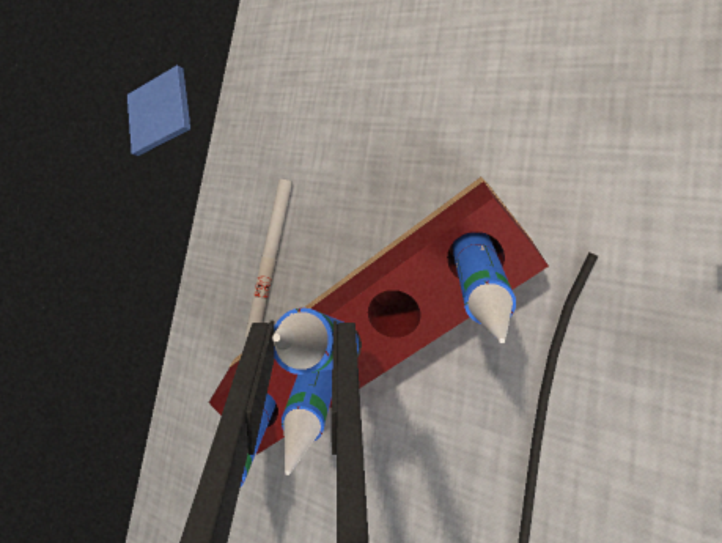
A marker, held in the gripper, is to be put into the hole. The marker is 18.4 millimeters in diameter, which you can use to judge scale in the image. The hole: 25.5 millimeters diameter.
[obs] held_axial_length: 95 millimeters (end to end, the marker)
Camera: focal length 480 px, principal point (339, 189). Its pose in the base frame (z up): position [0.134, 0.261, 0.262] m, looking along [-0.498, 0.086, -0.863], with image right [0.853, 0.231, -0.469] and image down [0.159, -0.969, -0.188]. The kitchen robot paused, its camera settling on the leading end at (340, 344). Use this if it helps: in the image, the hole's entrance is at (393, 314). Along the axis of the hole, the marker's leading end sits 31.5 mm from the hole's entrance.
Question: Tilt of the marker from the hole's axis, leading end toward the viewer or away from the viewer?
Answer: Away
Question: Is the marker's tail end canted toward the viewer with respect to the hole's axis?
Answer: Yes
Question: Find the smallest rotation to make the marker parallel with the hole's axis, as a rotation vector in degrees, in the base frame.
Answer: [30, 8, -10]
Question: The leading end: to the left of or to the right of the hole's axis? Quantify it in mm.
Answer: Left, 21.5 mm
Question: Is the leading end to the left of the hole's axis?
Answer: Yes
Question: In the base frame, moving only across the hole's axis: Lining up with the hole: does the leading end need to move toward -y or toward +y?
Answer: +y
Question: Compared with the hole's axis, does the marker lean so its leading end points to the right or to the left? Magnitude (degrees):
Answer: Right, 7 degrees
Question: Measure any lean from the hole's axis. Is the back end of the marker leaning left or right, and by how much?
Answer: Left, 7°
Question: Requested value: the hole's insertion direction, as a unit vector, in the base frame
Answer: [-0.39, 0.36, -0.85]
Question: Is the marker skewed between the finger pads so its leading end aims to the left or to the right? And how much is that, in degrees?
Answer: Right, 10 degrees
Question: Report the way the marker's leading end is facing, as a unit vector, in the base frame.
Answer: [-0.27, -0.19, -0.94]
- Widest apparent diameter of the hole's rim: 53 px
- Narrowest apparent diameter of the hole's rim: 47 px
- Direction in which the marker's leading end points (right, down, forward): [0.17, 0.32, 0.93]
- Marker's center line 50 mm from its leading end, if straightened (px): (317, 430)
